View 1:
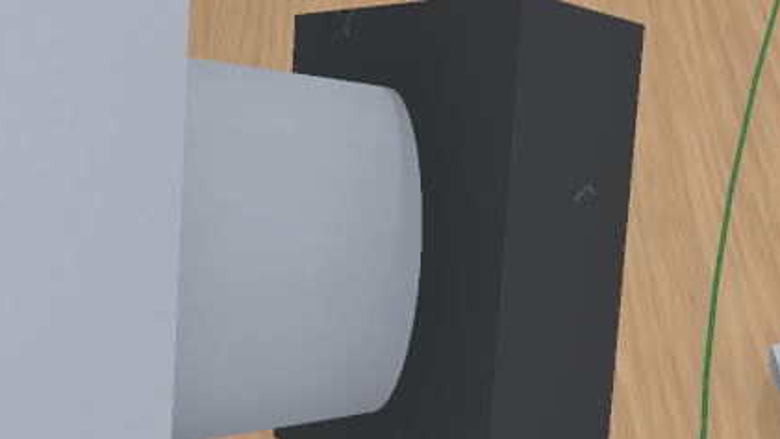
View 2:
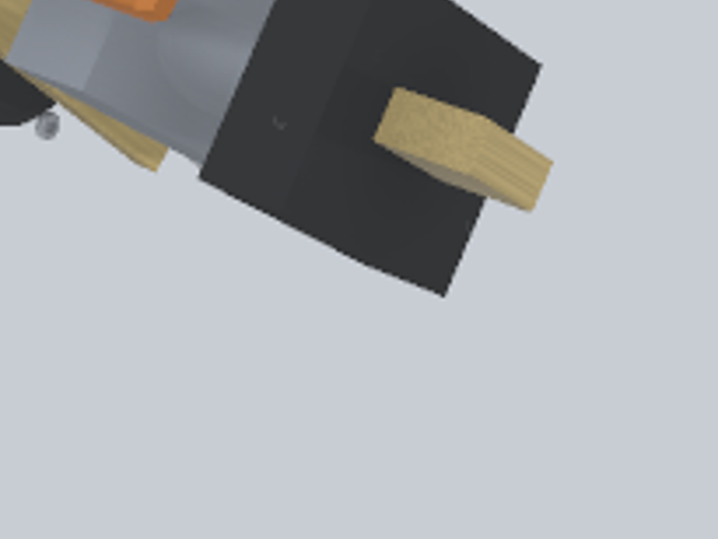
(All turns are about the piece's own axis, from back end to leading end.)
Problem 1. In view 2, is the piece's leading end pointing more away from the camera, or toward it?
toward

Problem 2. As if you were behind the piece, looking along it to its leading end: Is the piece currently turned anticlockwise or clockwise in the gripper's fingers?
clockwise

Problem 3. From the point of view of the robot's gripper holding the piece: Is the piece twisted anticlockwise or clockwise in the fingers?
clockwise
